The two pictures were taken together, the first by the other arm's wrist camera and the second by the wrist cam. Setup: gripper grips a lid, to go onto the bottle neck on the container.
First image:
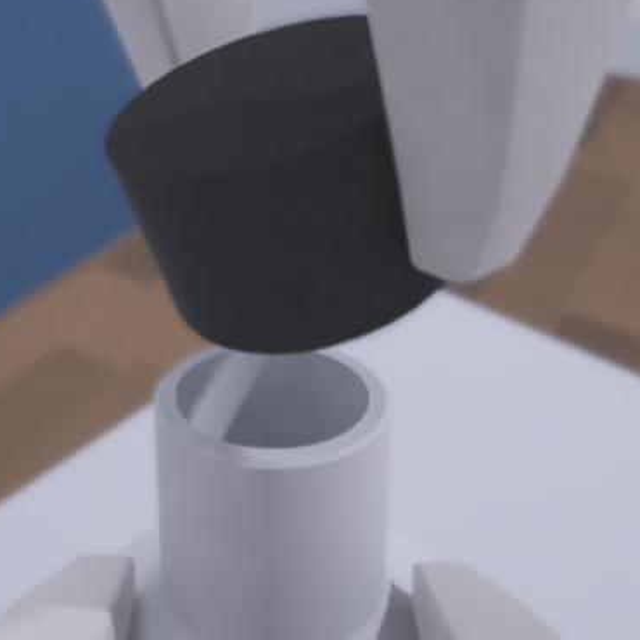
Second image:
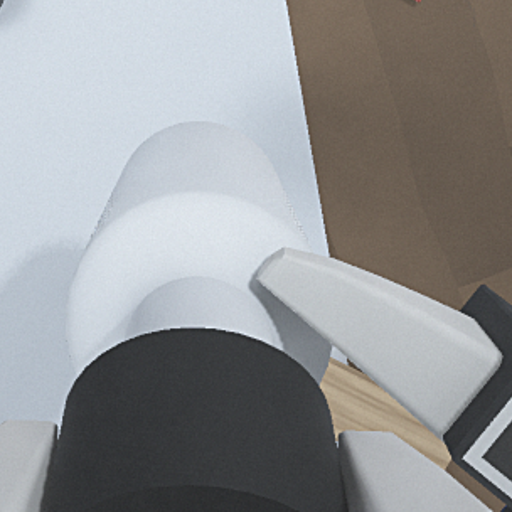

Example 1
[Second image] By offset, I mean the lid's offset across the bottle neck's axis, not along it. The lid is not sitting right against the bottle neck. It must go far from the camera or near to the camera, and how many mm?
Far from the camera, by 5 mm.
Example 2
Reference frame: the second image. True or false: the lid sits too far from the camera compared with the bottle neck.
False
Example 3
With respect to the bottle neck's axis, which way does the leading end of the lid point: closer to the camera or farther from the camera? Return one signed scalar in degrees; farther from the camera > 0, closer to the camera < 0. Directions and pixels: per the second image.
-22
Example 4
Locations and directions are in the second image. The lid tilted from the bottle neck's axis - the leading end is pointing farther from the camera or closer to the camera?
Closer
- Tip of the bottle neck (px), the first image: (271, 391)
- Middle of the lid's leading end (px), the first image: (317, 248)
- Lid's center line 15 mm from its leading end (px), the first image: (265, 96)
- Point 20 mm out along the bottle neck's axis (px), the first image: (271, 168)
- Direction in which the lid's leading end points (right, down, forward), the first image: [0.32, 0.85, 0.42]
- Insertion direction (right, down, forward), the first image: [0.02, 0.97, 0.24]
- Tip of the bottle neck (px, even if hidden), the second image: (198, 416)
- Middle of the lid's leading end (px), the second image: (196, 427)
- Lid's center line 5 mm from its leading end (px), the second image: (196, 474)
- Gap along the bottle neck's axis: 12 mm
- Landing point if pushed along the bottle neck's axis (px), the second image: (196, 371)
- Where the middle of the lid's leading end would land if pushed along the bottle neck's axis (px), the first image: (316, 373)
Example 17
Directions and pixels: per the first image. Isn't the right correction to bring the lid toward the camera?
Yes
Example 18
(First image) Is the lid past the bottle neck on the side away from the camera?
Yes
